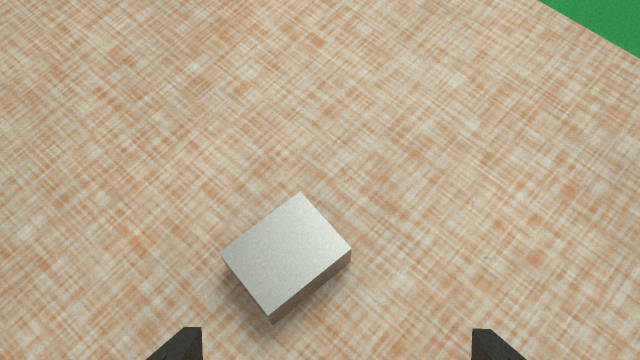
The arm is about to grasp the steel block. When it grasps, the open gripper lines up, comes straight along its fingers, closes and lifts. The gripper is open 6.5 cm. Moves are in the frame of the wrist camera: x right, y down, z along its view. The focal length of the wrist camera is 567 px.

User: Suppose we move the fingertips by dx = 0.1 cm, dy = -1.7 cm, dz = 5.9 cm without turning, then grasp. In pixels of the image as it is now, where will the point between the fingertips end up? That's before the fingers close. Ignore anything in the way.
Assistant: (333, 248)

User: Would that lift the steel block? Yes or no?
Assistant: No

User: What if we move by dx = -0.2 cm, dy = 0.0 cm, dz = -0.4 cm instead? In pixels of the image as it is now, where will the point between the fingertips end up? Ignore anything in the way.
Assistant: (329, 353)

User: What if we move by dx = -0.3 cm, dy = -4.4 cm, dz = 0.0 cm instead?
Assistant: (323, 165)
